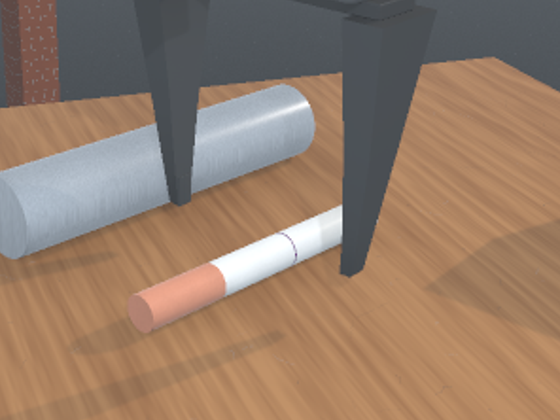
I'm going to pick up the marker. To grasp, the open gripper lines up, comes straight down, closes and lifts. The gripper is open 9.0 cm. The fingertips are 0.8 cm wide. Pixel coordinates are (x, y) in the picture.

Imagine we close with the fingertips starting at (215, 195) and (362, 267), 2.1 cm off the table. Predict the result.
The fingers miss it, and close on air.
